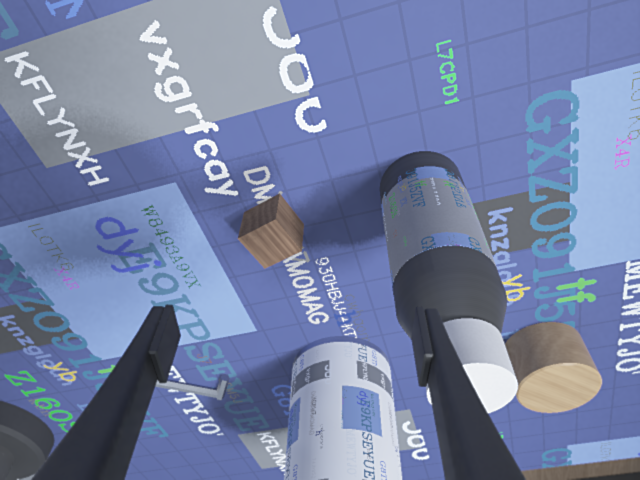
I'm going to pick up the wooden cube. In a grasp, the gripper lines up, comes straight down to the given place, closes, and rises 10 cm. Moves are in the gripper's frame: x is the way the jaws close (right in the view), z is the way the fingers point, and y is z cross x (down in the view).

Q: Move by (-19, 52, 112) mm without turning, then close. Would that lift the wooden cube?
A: Yes.

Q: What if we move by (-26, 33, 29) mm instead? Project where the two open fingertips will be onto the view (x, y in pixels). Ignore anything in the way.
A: (143, 321) and (323, 323)
